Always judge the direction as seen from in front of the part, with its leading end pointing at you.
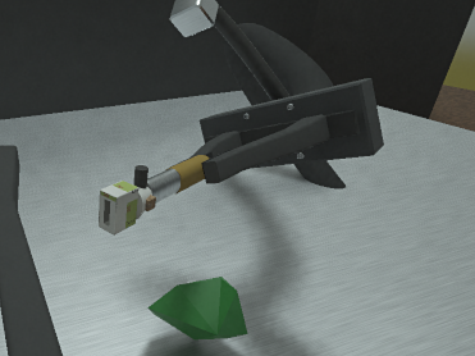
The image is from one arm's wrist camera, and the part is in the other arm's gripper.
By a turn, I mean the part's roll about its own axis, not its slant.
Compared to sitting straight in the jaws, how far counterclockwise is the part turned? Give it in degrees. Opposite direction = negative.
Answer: -24.2
